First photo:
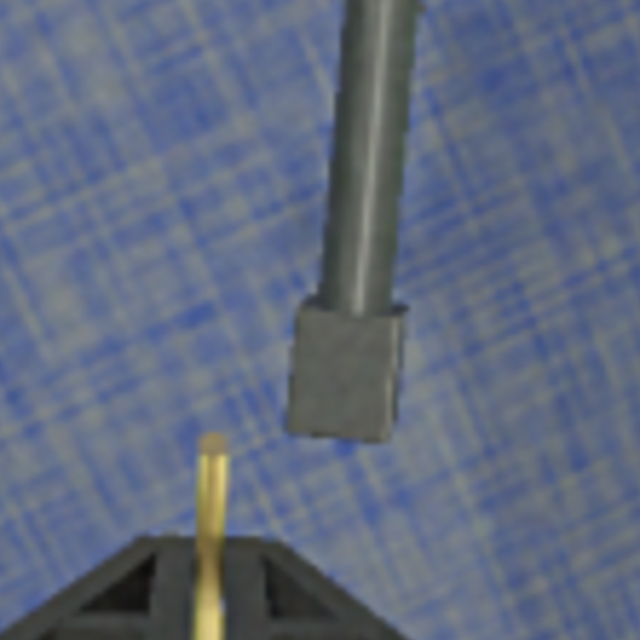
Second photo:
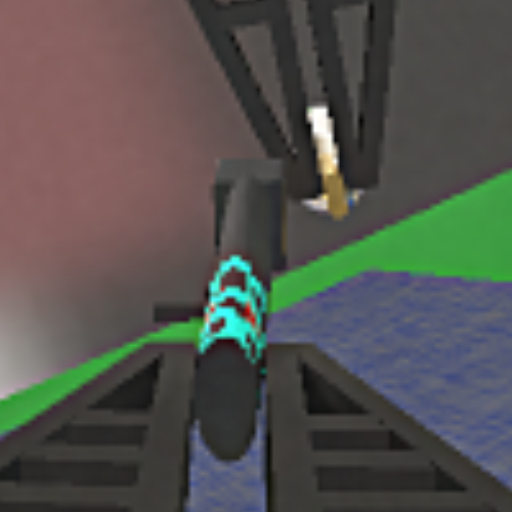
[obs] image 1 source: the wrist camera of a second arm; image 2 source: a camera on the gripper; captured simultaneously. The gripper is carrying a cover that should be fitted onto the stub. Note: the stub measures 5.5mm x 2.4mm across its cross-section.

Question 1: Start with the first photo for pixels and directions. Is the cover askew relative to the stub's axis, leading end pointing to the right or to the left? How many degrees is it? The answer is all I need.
Left, 3 deg
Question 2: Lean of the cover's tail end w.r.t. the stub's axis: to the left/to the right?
Right
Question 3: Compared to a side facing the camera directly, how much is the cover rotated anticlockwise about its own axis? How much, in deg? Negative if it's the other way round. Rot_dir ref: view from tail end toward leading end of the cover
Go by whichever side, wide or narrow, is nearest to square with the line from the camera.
-4
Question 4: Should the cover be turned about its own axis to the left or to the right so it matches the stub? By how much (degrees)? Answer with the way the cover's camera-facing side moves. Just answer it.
Right, 9 deg
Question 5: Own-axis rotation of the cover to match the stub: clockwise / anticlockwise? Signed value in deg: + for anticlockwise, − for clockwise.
9
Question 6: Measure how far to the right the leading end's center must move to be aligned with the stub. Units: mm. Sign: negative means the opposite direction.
-10
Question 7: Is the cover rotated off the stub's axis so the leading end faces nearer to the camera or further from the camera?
Nearer
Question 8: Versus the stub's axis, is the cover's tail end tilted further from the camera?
Yes
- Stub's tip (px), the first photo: [213, 445]
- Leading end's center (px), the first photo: [342, 428]
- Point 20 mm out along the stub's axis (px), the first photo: [220, 201]
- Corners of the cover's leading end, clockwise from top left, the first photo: [299, 411], [396, 422], [389, 446], [283, 434]
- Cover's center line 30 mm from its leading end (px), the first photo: [377, 48]
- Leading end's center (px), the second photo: [253, 201]
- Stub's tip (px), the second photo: [336, 195]
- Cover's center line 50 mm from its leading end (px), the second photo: [230, 368]
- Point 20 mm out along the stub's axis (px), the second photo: [343, 218]
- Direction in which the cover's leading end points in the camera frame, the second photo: [0.10, -0.21, 0.97]
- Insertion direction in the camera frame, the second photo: [0.08, -0.03, 1.00]
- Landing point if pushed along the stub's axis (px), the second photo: [253, 199]
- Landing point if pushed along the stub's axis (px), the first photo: [340, 455]
